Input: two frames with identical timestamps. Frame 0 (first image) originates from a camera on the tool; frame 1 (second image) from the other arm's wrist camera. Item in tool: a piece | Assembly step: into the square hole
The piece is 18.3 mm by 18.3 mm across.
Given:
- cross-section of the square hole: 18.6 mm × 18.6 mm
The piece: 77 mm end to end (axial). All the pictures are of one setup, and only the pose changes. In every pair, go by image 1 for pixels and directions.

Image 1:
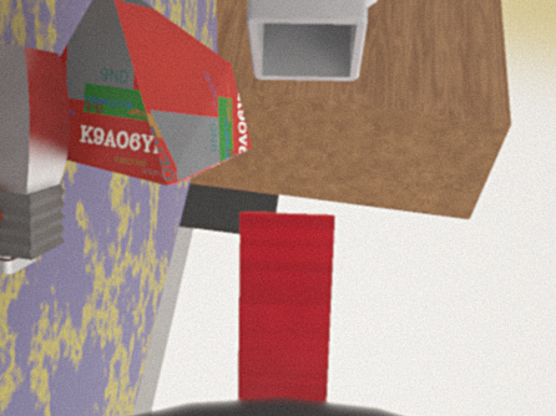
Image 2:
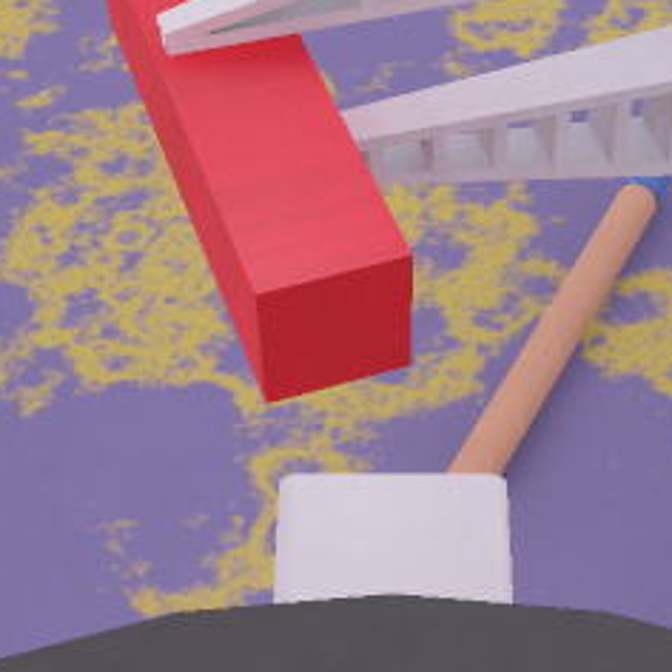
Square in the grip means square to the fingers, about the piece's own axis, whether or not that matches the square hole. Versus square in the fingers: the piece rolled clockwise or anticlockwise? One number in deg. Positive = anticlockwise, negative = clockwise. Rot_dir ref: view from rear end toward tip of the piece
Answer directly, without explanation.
1.7
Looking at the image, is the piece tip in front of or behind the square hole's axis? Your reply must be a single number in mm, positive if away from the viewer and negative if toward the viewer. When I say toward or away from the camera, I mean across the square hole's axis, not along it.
6
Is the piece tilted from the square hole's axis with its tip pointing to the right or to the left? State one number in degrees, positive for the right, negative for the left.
0.3

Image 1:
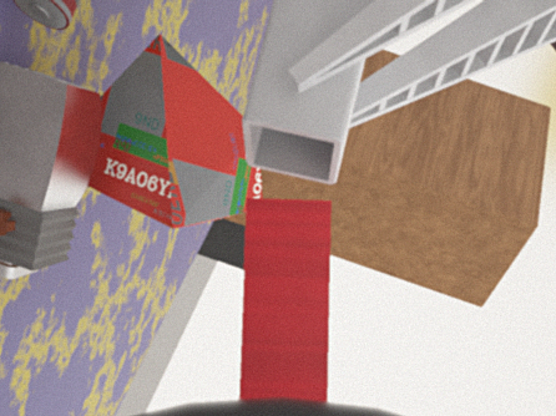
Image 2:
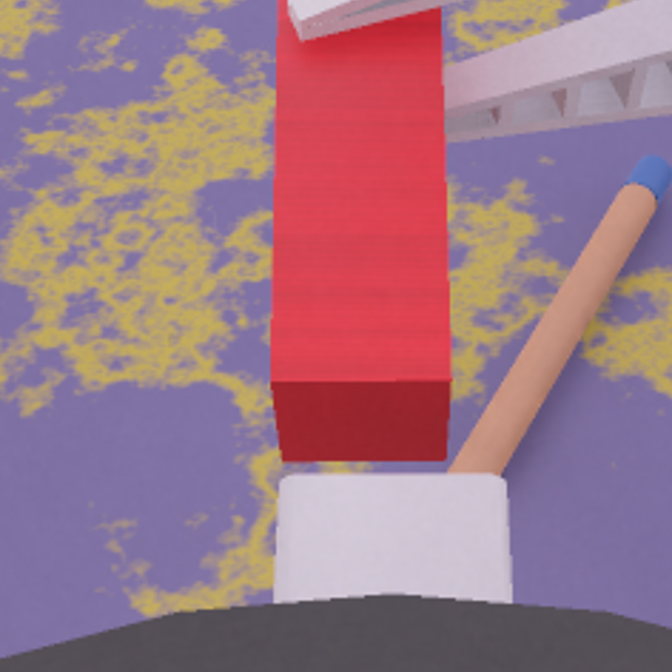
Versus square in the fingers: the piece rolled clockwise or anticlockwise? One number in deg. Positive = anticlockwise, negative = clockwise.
0.0
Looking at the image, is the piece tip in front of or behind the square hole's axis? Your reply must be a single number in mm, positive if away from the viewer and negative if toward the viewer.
3
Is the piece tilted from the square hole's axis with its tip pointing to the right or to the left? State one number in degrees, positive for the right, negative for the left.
-11.7
